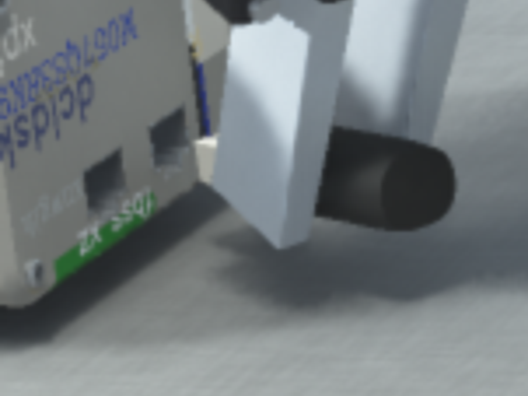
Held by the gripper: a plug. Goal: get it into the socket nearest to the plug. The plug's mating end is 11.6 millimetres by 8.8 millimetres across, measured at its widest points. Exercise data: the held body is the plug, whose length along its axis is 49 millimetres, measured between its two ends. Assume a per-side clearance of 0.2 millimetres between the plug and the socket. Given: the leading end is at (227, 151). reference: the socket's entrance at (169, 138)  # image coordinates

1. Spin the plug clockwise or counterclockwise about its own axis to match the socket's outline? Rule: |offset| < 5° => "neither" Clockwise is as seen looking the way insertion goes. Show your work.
Across its leading end, its midline runs from (222, 124) to (231, 178)
Matched to the socket, that would run from (222, 124) to (231, 178)
So it's rolled about 0°
=> neither
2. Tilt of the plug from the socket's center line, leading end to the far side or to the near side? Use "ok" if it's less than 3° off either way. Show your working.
If it were straight, the plug would be seen about 64° from end-on
It's seen about 36° from end-on
Its back end leans 64 - 36 = 28° to the near side, so its leading end points to the far side
=> Far side
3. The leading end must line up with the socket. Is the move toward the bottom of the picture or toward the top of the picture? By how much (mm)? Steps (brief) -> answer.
Leading end at (227, 151), socket at (169, 138)
Gap along the axis ≈ 9.7 mm
Pushed straight in, it lands at (170, 150)
Its miss has a component of 12.5 px toward the bottom of the picture
Scale that way ≈ 6.32 px/mm
Offset = 12.5 / 6.32 = 2.0 mm
=> Up, 2.0 mm
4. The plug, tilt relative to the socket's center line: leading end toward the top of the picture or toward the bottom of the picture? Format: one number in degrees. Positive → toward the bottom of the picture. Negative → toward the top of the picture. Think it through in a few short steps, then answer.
Leading end at (227, 151)
30 mm back along its center line: (342, 174)
If it were straight, that would be at (402, 154)
The difference has a component of 20.2 px toward the bottom of the picture
At about 6.48 px/mm, that's 20.2 / 6.48 = 3.1 mm
Its back end leans asin(3.1 / 30) = 6° that way, so its leading end points toward the top of the picture
=> -6
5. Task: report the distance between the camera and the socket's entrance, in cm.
66.6 cm
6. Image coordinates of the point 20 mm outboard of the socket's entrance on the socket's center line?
(284, 140)
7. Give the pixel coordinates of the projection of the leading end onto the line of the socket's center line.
(225, 139)
